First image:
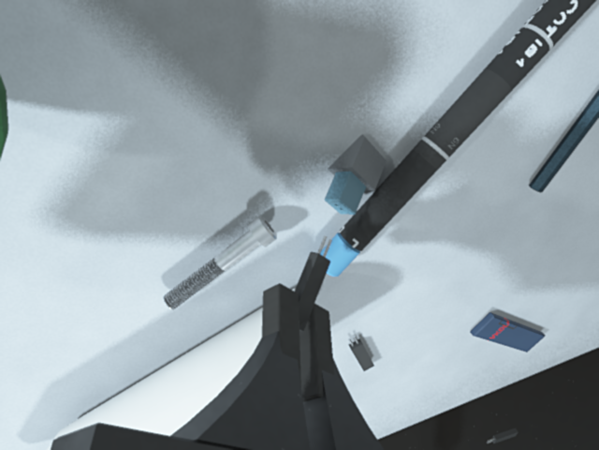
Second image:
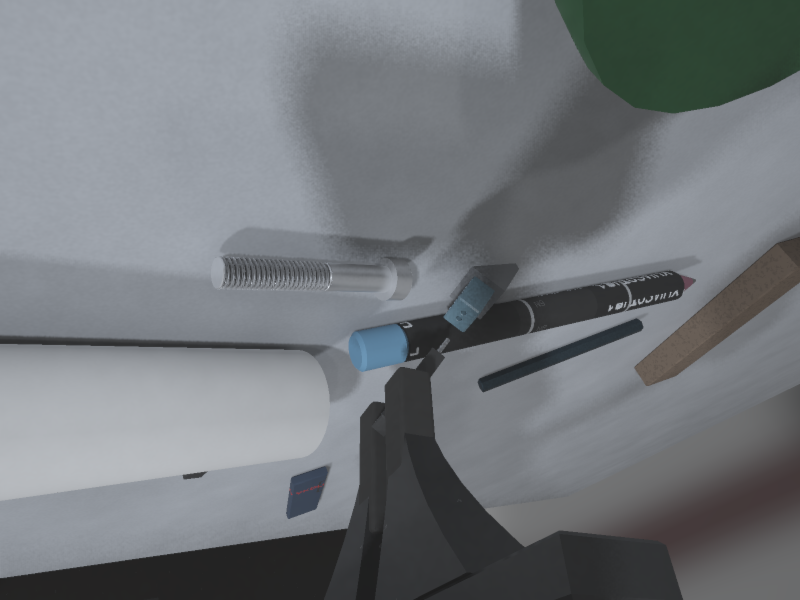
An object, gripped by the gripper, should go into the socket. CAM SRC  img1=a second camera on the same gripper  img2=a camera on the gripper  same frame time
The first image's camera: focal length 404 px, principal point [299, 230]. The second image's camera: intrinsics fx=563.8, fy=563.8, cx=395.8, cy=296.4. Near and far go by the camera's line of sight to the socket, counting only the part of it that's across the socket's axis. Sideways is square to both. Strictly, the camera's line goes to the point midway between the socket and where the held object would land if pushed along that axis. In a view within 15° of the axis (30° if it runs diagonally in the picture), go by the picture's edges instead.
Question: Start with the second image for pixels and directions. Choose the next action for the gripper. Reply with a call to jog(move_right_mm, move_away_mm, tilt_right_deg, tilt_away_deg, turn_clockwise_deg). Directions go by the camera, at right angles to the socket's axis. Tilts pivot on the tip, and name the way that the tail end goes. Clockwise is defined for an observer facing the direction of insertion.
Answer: jog(-0.6, 0.0, 2, -2, 0)
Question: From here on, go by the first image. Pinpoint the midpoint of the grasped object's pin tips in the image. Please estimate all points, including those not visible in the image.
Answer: [328, 238]
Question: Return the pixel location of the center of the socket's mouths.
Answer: [339, 207]
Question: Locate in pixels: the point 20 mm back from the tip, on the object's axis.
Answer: [303, 300]
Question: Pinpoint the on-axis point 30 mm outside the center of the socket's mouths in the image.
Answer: [301, 297]
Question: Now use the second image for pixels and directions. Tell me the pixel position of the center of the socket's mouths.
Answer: [460, 315]
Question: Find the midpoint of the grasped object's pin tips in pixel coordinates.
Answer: [445, 342]
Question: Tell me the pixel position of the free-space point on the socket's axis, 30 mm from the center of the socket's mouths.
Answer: [405, 395]
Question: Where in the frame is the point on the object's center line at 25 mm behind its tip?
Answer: [391, 415]
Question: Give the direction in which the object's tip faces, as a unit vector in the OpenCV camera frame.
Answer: [0.51, -0.55, 0.67]
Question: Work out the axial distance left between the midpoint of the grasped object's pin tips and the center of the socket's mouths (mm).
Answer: 10.5 mm
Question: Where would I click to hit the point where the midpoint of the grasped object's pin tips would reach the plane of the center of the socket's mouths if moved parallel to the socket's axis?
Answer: [462, 317]
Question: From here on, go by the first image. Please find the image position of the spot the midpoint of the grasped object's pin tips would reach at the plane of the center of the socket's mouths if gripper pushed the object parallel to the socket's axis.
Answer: [340, 207]
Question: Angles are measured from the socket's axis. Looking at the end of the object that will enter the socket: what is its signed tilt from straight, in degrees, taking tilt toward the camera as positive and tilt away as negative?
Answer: 3°
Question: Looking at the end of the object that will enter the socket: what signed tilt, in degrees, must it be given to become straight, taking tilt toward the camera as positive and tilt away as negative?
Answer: -3°
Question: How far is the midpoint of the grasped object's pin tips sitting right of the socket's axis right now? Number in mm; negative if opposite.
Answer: 0.4
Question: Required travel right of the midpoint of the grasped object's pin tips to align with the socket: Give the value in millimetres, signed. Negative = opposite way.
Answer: -0.4
